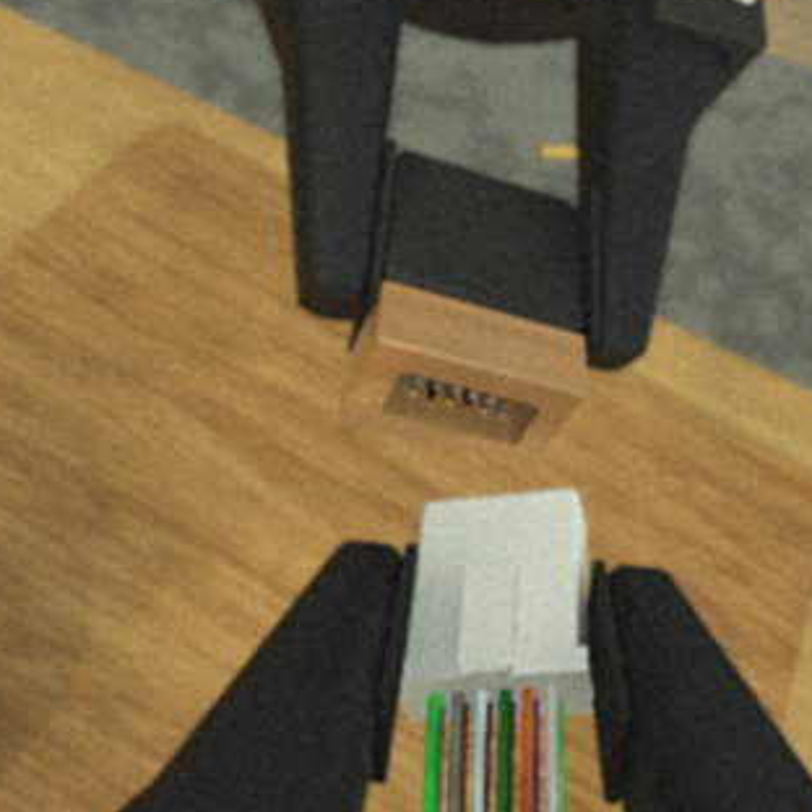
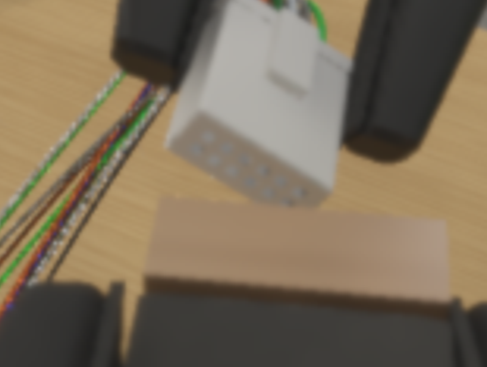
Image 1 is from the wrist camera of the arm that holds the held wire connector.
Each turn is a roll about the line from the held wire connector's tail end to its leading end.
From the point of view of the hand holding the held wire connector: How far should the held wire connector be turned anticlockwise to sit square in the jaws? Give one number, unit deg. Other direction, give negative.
-17
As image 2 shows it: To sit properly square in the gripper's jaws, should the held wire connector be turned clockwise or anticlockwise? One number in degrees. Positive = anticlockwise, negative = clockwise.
17
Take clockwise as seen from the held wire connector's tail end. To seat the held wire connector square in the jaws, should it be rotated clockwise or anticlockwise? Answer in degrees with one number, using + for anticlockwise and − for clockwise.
-17
